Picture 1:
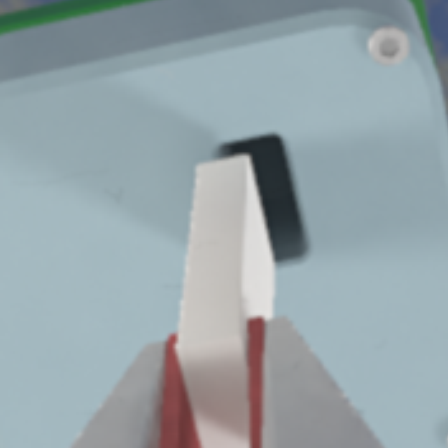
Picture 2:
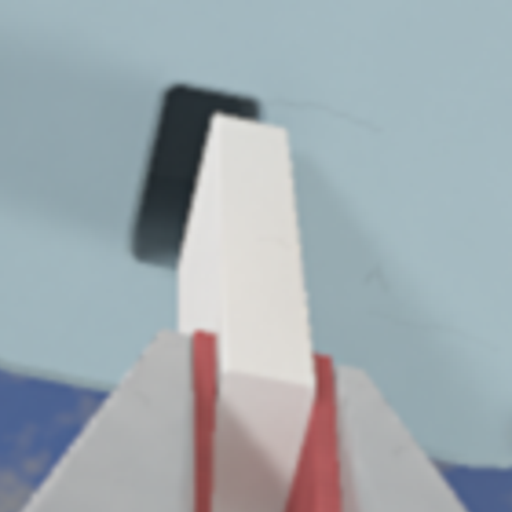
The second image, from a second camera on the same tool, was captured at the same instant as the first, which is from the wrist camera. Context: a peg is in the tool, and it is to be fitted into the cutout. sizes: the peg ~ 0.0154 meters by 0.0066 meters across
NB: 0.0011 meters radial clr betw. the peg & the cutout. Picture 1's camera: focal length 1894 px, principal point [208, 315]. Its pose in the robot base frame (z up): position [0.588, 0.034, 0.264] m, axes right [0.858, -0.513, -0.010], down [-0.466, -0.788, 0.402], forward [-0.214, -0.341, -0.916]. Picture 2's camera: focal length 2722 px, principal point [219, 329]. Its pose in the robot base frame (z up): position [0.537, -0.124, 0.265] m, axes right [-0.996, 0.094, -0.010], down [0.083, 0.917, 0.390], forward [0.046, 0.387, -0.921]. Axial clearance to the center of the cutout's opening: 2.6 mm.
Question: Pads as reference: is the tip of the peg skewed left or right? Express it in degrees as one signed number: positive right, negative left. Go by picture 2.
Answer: -1
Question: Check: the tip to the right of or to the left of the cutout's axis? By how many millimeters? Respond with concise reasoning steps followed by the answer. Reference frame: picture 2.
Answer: Tip at [232, 202], cutout at [194, 184]
Gap along the axis ≈ 2.6 mm
Pushed straight in, it lands at [232, 192]
Its miss has a component of 38.4 px right
Scale that way ≈ 11.1 px/mm
Offset = 38.4 / 11.1 = 3.5 mm
Answer: 3.5 mm right
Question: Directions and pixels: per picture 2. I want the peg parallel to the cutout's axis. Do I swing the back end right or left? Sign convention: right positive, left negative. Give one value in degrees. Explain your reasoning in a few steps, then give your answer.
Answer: Tip at [232, 202]
50 mm back along its center line: [244, 445]
If it were straight, that would be at [228, 441]
The difference has a component of 16.4 px right
At about 13.81 px/mm, that's 16.4 / 13.81 = 1.2 mm
Its back end leans asin(1.2 / 50) = 1° that way, so its tip points left
Answer: -1
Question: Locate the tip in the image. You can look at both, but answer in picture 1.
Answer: [235, 215]
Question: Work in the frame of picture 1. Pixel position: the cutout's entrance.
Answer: [262, 202]
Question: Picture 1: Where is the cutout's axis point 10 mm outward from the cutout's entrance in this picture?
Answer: [263, 230]
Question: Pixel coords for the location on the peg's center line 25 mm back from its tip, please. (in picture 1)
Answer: [231, 292]
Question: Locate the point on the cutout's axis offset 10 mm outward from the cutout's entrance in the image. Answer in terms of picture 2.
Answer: [192, 223]
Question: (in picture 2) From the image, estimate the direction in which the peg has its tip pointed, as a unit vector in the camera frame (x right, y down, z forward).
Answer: [-0.01, -0.39, 0.92]
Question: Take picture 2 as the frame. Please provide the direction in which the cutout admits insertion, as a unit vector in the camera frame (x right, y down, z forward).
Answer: [0.01, -0.39, 0.92]
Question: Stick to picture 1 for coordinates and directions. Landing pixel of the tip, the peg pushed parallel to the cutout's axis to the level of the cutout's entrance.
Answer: [235, 208]
